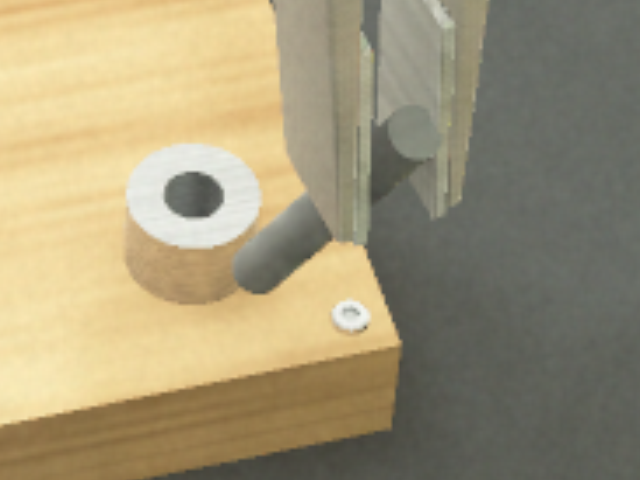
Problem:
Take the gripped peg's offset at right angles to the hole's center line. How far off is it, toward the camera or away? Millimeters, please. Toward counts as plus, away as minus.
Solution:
+15.8 mm
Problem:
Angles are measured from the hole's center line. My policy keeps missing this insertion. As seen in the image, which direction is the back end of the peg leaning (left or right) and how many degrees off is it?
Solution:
Right, 17 degrees
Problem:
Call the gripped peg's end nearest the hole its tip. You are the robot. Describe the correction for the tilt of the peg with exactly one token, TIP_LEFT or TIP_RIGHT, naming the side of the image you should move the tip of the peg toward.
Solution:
TIP_RIGHT
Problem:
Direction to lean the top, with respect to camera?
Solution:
Away from the camera.
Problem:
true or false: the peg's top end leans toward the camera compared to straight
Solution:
true
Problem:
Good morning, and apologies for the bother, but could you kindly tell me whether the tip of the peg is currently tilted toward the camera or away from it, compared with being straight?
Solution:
Away
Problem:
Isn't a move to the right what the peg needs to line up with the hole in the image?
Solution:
No
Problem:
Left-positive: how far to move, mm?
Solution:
9.0 mm
